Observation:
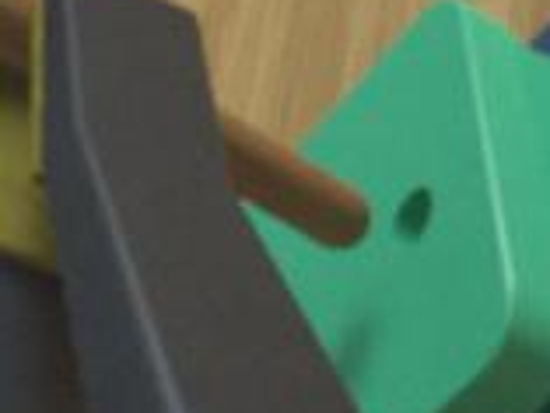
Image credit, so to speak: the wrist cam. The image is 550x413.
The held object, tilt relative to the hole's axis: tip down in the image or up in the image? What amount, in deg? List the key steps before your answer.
Tip at [363, 231]
30 mm back along its center line: [111, 81]
If it were straight, that would be at [96, 100]
The difference has a component of 23.1 px up in the image
At about 11.01 px/mm, that's 23.1 / 11.01 = 2.1 mm
Its rear end leans asin(2.1 / 30) = 4° that way, so its tip points down in the image
Answer: 4° down
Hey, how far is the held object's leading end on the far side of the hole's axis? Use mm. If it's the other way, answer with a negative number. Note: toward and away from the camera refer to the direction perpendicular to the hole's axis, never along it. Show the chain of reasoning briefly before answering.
Tip at [363, 231], hole at [411, 218]
Gap along the axis ≈ 4.3 mm
Pushed straight in, it lands at [399, 249]
Its miss has a component of 1.2 px towards the camera
Scale that way ≈ 4.95 px/mm
Offset = 1.2 / 4.95 = 0.2 mm
Answer: -0.2
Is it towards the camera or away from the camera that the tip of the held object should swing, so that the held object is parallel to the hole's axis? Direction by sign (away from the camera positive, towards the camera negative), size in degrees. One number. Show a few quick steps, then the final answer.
If it were straight, the held object would be seen about 63° from end-on
It's seen about 61° from end-on
Its rear end leans 63 - 61 = 2° towards the camera, so its tip points away from the camera
Answer: -2
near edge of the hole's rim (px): [427, 225]
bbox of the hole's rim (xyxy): [391, 186, 432, 250]
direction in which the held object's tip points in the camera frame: [0.80, 0.53, 0.27]
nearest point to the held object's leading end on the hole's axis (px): [376, 200]
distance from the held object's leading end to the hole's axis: 3.2 mm
